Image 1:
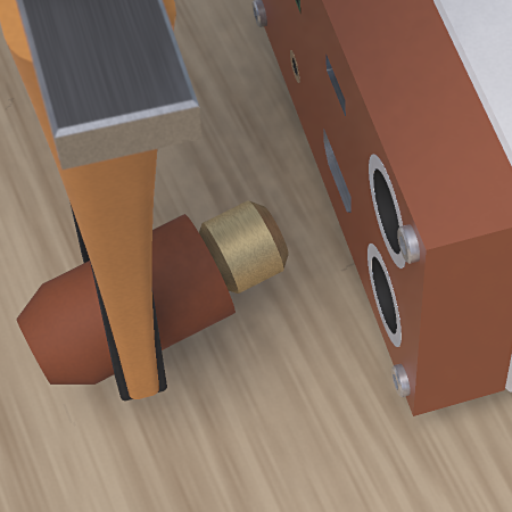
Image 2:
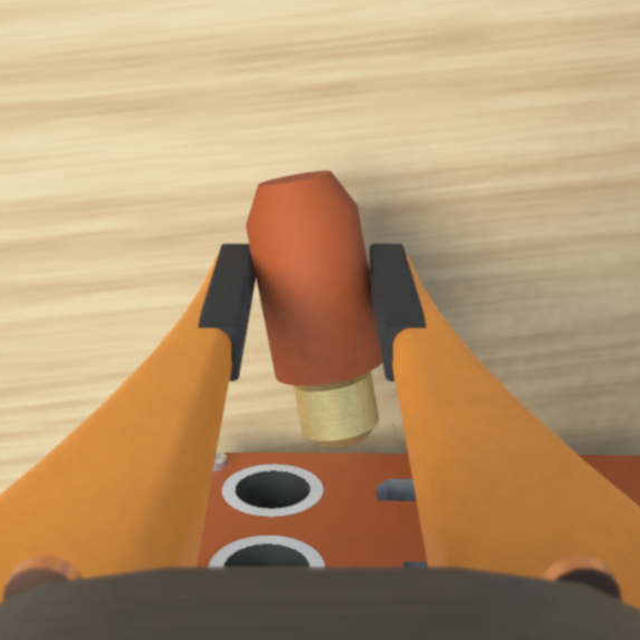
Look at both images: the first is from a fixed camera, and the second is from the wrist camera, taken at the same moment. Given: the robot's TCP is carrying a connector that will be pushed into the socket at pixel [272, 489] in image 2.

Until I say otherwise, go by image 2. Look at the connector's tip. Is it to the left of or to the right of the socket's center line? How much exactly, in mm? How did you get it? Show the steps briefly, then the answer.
Tip at (342, 435), socket at (272, 489)
Gap along the axis ≈ 17.3 mm
Pushed straight in, it lands at (341, 516)
Its miss has a component of 68.7 px right
Scale that way ≈ 5.0 px/mm
Offset = 68.7 / 5.0 = 13.7 mm
=> 13.7 mm right

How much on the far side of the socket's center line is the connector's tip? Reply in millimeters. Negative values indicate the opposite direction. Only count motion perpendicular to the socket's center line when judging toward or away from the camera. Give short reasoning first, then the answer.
Image 2: tip at (342, 435), socket at (272, 489)
Image 1: tip at (275, 230), socket at (384, 295)
Let g be the gap along the axis, d the offset away from image 2's camera, and s the offset to the right in image 2
s ≈ 13.7 mm
In image 2 it looks 9.6 mm out along the axis: 0.87 g + 0.49 d - 0.02 s = 9.6
In image 1 it looks -17.1 mm across the axis (down is positive): 0.52 d - 0.86 s = -17.1
Solving: g = 17.1 mm, d = -10.2 mm
=> -10.2

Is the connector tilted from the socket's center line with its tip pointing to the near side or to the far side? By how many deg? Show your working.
If it were straight, the connector would be seen about 63° from end-on
It's seen about 69° from end-on
Its rear end leans 69 - 63 = 6° to the far side, so its tip points to the near side
=> 6 degrees to the near side

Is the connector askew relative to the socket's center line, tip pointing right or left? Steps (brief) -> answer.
Tip at (342, 435)
50 mm back along its center line: (294, 178)
If it were straight, that would be at (347, 177)
The difference has a component of 52.3 px left
At about 5.59 px/mm, that's 52.3 / 5.59 = 9.4 mm
Its rear end leans asin(9.4 / 50) = 11° that way, so its tip points right
=> right
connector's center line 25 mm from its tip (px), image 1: (156, 290)
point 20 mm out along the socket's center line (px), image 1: (284, 322)
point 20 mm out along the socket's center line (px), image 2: (272, 399)
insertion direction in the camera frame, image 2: [-0.01, 0.97, 0.26]
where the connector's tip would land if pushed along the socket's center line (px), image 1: (362, 208)
